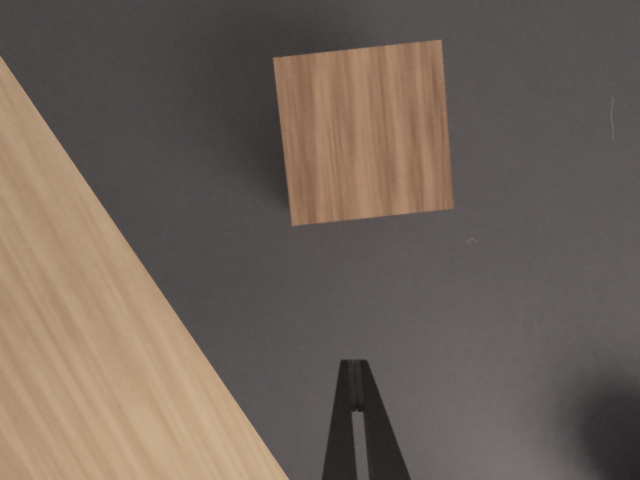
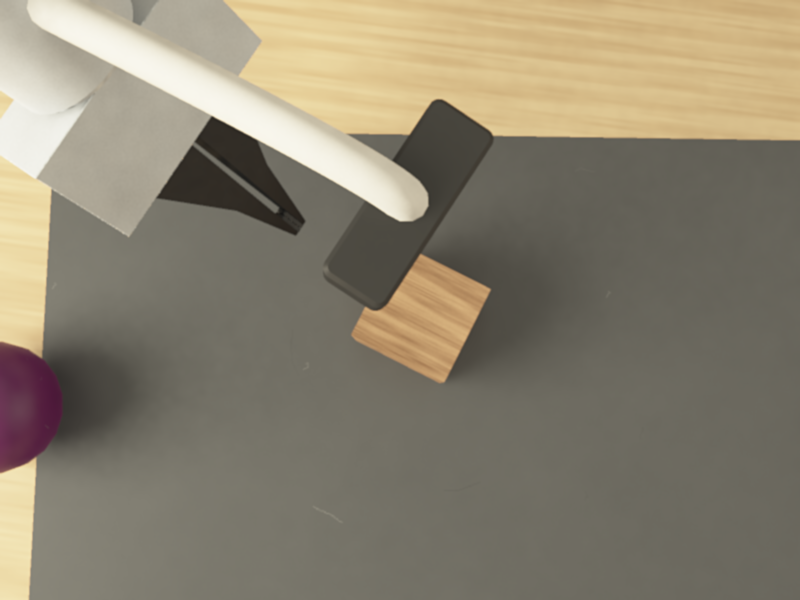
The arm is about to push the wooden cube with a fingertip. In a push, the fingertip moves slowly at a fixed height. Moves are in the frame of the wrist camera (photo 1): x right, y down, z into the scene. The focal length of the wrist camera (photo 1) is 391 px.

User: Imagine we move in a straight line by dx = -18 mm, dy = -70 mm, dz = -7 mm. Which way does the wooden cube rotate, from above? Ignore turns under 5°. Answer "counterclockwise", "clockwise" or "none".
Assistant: clockwise

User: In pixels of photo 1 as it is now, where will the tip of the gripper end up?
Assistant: (294, 140)

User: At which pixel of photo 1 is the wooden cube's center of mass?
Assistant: (356, 146)
